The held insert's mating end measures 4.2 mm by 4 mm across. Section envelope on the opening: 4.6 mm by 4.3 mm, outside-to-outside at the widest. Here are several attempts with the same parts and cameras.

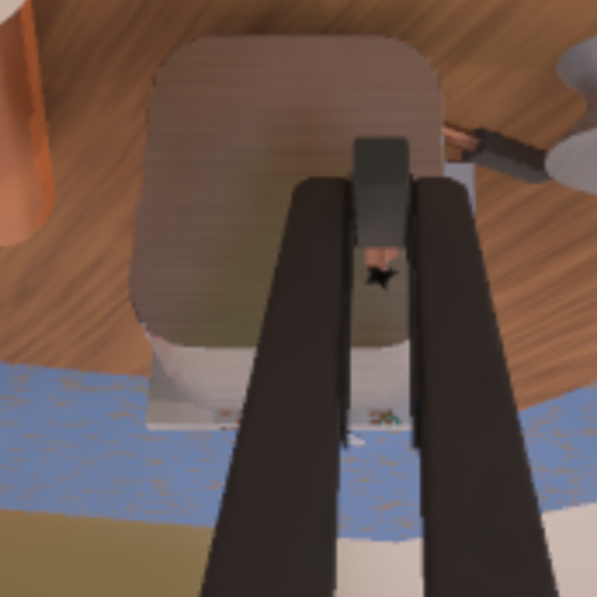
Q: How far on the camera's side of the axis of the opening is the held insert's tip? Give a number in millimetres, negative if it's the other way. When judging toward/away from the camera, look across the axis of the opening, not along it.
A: 5.2
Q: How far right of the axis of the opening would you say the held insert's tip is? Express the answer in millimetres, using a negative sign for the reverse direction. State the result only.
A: 0.0
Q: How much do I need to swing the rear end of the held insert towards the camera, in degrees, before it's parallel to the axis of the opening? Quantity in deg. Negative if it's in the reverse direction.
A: 0
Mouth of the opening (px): [380, 273]
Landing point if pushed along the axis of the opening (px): [380, 310]

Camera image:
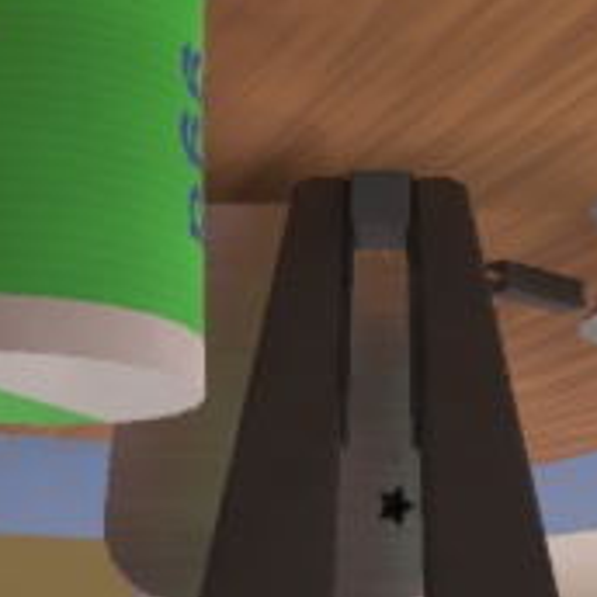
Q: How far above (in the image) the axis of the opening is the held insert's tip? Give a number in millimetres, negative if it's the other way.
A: 28.7
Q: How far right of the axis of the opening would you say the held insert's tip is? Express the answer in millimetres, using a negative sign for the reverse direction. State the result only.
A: -1.8
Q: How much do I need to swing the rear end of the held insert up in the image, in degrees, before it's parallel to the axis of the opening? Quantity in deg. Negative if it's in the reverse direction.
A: 7
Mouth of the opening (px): [395, 505]
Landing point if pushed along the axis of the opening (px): [380, 268]

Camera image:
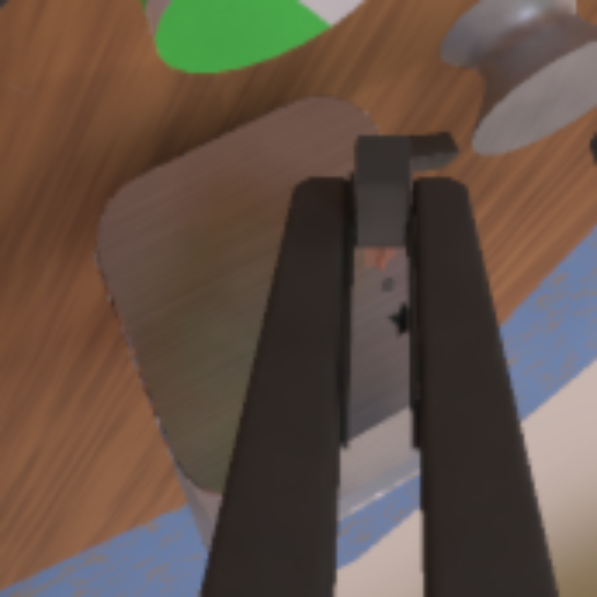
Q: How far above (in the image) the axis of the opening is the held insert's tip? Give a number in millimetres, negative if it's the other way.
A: 0.6
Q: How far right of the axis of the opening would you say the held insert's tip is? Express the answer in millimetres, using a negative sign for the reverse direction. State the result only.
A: -4.2
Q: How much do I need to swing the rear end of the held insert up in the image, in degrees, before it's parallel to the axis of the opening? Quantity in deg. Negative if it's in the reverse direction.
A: 0
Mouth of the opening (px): [405, 320]
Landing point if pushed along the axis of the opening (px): [376, 315]

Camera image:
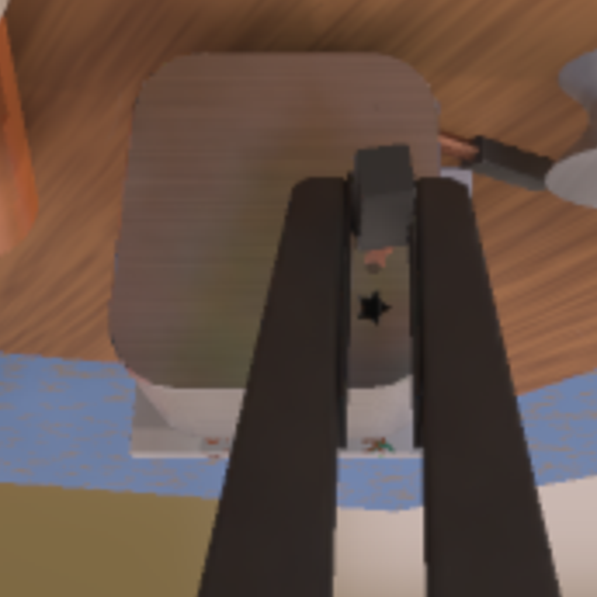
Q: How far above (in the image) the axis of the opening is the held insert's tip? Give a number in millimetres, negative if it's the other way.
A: 2.5
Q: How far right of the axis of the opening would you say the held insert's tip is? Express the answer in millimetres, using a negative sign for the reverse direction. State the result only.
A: 0.6
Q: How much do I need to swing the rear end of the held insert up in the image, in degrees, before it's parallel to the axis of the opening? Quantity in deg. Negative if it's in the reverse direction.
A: 1
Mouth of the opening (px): [372, 307]
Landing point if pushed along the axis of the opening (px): [377, 288]

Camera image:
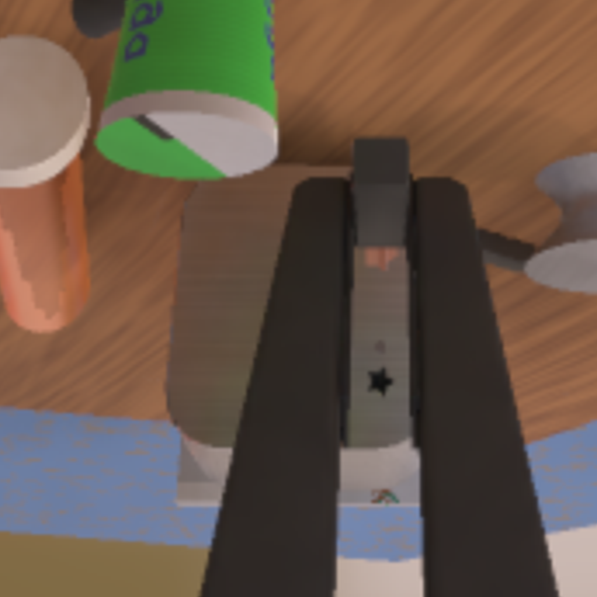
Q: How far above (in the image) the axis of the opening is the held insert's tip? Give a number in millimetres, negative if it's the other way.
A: 0.0
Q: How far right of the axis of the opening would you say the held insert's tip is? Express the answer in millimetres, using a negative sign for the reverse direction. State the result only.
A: 0.0
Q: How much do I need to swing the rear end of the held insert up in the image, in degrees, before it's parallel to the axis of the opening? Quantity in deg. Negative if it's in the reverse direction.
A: 0
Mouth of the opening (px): [380, 381]
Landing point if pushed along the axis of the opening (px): [380, 381]

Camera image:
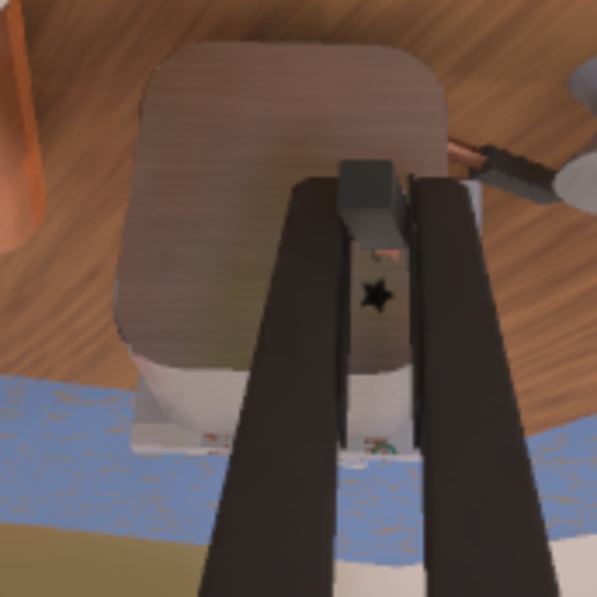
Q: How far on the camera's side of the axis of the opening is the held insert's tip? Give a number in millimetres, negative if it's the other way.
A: -1.4
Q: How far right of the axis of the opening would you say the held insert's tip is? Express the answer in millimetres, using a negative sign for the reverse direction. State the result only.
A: 2.0
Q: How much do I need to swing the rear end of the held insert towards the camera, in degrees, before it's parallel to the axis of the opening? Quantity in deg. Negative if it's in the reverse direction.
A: -7
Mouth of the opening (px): [376, 294]
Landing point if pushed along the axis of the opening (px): [391, 284]

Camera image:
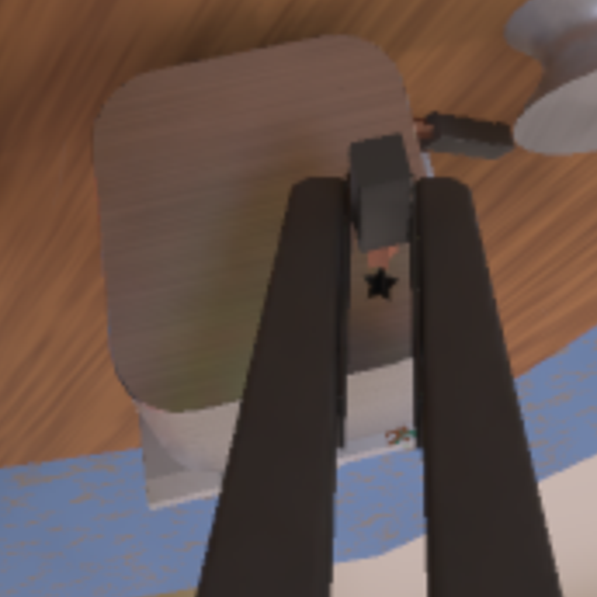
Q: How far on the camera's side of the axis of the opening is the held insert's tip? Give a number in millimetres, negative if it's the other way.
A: 0.0
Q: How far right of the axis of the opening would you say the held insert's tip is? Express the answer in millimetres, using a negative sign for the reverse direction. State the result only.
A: 0.0
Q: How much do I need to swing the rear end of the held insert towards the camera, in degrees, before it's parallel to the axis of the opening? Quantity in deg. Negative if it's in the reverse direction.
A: 0
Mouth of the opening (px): [380, 284]
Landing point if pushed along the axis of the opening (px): [380, 284]

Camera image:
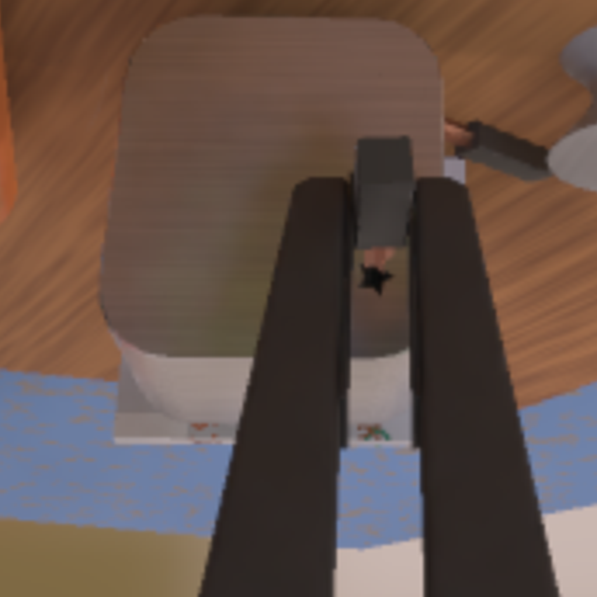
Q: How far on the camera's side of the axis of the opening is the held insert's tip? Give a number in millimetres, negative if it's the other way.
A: 0.0
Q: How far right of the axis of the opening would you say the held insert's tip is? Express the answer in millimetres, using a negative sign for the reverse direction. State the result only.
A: 0.0
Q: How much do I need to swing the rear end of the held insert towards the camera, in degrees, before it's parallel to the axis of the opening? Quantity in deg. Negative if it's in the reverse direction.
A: 0
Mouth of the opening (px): [374, 275]
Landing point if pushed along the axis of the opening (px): [375, 275]
